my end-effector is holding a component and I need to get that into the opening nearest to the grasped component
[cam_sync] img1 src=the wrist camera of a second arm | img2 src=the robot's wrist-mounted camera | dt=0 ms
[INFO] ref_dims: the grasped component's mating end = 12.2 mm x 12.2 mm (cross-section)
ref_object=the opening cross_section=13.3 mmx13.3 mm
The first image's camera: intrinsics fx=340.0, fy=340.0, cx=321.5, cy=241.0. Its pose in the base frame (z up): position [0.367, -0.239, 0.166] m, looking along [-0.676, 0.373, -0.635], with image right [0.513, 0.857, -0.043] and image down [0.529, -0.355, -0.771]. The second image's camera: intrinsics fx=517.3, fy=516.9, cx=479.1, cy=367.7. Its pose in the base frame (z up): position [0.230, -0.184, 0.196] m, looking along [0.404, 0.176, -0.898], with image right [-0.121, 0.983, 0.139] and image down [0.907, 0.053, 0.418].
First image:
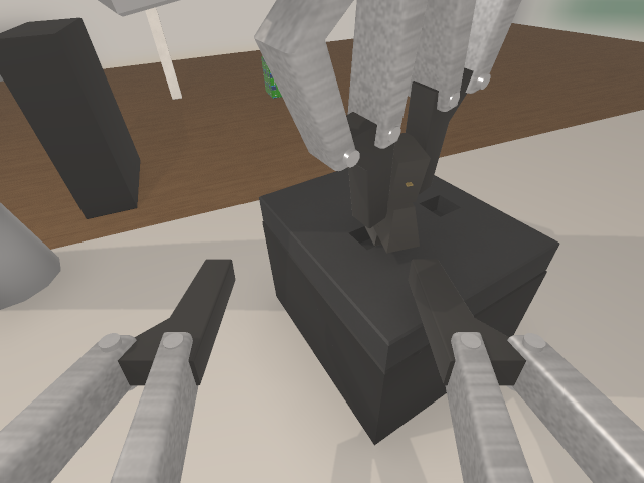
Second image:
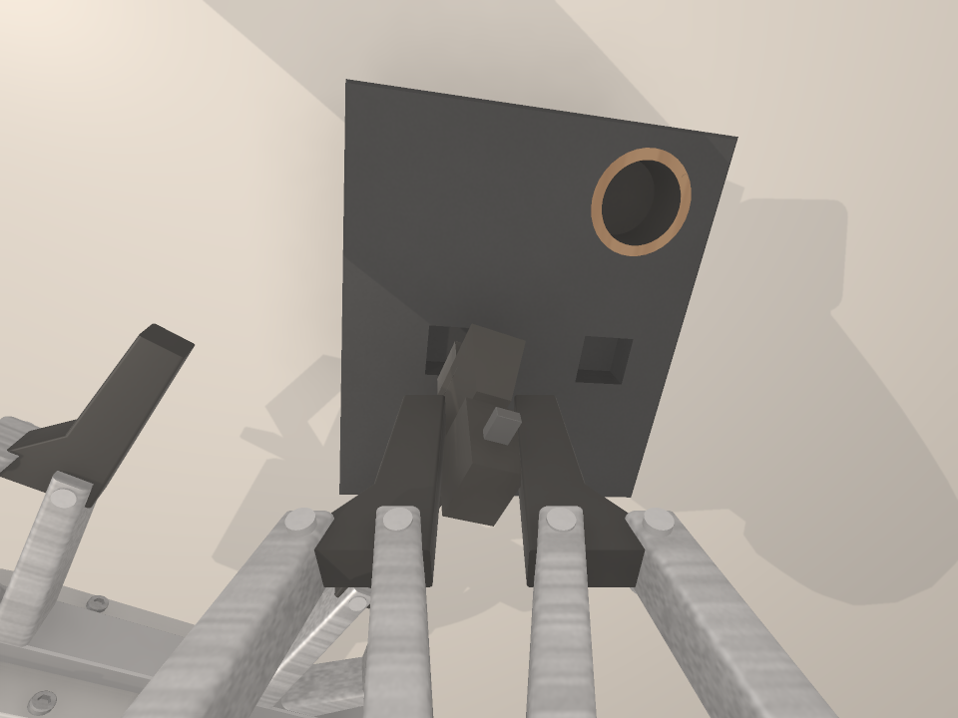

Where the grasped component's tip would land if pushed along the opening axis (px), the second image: (467, 363)
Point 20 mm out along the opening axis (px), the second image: (462, 388)
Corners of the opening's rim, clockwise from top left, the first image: (348, 233), (373, 222), (393, 238), (367, 250)
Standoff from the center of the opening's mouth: 1.6 mm
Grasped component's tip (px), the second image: (468, 365)

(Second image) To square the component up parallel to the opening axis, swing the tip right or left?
Left

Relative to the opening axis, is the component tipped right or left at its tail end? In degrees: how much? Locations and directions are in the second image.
5.3° left
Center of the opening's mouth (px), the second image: (453, 352)

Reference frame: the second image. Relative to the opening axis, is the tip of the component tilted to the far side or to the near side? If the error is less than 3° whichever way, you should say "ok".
Near side

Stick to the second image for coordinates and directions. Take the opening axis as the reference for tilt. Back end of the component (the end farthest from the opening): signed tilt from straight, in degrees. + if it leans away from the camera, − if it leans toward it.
10.0°
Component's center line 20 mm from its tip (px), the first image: (391, 197)
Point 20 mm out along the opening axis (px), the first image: (372, 194)
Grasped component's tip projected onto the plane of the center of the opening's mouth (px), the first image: (382, 235)

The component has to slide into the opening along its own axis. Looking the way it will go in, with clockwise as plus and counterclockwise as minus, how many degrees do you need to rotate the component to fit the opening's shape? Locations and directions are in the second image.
-14.9°

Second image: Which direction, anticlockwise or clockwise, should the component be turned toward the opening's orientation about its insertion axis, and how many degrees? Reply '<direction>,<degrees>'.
anticlockwise,14.9
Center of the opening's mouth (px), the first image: (370, 235)
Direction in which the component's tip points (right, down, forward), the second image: [-0.08, -0.58, 0.81]
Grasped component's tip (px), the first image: (382, 232)

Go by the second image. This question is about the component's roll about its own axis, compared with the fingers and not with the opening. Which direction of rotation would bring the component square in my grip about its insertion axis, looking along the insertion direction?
Counterclockwise

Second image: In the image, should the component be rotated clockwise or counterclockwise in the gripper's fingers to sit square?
counterclockwise

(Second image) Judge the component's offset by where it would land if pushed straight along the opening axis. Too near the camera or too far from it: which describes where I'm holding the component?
Too far from it.
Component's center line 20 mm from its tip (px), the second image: (474, 418)
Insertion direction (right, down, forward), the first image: [0.04, 0.77, 0.64]

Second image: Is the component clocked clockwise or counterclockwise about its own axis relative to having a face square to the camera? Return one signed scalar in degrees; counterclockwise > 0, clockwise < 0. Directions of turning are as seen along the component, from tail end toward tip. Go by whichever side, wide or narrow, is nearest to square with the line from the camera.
-27.8

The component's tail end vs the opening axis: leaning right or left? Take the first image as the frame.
Right

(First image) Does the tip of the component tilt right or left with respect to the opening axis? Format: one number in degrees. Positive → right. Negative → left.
-6.0
